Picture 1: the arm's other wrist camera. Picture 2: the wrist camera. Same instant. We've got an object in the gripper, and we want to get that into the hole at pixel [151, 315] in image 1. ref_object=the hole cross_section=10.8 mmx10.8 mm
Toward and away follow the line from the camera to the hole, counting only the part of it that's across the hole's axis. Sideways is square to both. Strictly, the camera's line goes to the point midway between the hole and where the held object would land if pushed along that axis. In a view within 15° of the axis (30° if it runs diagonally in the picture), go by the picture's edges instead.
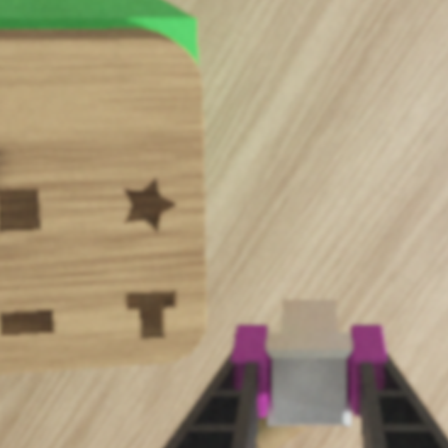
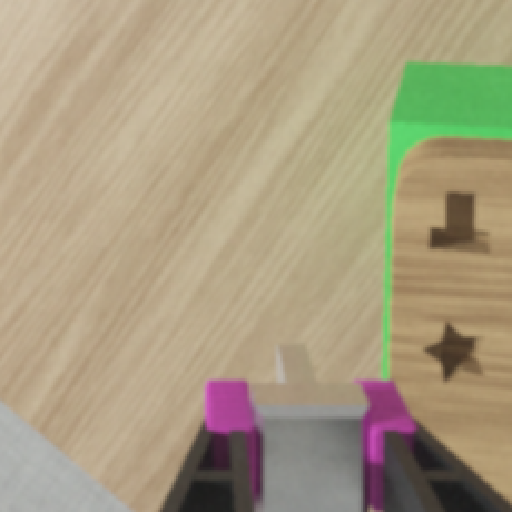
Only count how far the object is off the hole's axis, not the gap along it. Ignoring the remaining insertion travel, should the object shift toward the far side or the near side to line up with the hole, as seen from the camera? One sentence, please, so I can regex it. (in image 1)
It should shift toward the far side.

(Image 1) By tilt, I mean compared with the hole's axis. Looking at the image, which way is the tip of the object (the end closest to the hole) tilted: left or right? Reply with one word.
right

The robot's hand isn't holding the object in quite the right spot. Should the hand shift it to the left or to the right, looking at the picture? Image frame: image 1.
It should shift it to the left.

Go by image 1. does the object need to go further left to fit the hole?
yes
